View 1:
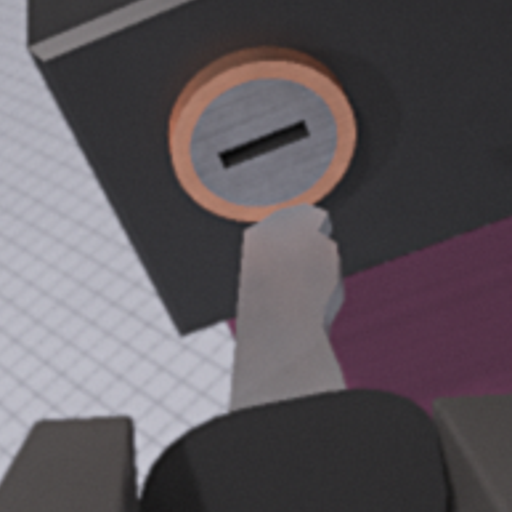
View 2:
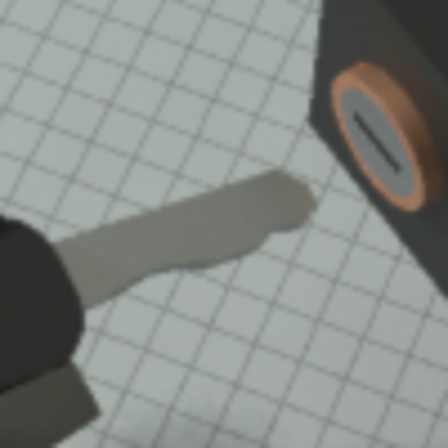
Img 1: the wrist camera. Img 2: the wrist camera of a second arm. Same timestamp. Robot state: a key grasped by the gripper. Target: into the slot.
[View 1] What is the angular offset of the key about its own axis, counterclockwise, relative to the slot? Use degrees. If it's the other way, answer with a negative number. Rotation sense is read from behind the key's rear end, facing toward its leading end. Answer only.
-5
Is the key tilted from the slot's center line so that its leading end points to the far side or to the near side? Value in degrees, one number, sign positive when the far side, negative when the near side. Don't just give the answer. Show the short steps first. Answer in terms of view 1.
If it were straight, the key would be seen about 36° from end-on
It's seen about 26° from end-on
Its rear end leans 36 - 26 = 10° to the near side, so its leading end points to the far side
Answer: 10
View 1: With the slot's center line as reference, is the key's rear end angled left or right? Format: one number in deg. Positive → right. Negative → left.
-8
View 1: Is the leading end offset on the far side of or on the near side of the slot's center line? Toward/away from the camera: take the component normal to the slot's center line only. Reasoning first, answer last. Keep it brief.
View 1: leading end at (293,214), slot at (263,144)
View 2: leading end at (310,196), slot at (377,142)
Let g be the gap along the axis, d the offset away from view 1's camera, and s the offset to the right in view 1
s ≈ 0.9 mm
In view 1 it looks 7.1 mm out along the axis: 0.54 g + 0.84 d - 0.01 s = 7.1
In view 2 it looks 10.0 mm out along the axis: 0.94 g + 0.33 d - 0.1 s = 10.0
Solving: g = 10.0 mm, d = 2.0 mm
Answer: Far side
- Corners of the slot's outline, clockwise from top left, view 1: (217,153), (304,119), (310,136), (224,169)
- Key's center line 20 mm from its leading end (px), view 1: (292,324)
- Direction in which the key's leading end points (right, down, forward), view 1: [0.10, -0.49, 0.87]
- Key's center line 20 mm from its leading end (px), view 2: (162,246)
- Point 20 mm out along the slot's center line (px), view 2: (238,224)
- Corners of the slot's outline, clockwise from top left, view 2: (355,110), (400,167), (399,175), (354,119)
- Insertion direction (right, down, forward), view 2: [0.82, -0.48, 0.31]
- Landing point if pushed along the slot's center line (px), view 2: (379,156)
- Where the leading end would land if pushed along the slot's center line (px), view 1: (277,158)
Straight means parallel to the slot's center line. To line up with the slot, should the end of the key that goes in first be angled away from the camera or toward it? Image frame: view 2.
toward
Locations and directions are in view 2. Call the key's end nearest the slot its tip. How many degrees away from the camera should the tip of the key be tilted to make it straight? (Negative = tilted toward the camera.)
-8°
